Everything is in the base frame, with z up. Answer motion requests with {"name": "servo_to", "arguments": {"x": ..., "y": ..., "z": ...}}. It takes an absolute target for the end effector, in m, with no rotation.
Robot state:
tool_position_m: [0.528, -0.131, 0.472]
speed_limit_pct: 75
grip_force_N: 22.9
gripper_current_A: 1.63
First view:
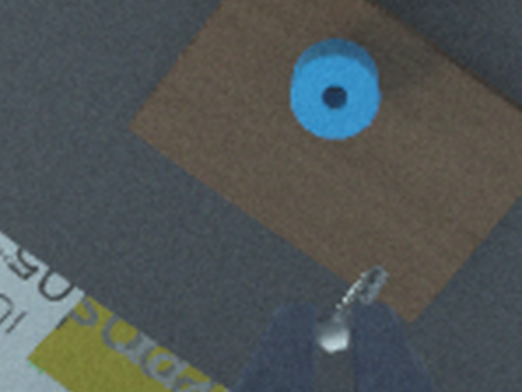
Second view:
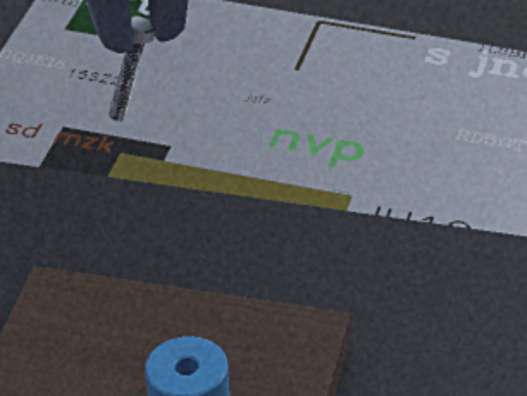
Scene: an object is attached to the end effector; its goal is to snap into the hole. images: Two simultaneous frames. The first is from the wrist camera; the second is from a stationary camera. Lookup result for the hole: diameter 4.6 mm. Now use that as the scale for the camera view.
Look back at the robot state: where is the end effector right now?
[0.528, -0.131, 0.472]
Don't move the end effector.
{"name": "servo_to", "arguments": {"x": 0.528, "y": -0.131, "z": 0.472}}
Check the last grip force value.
22.9 N
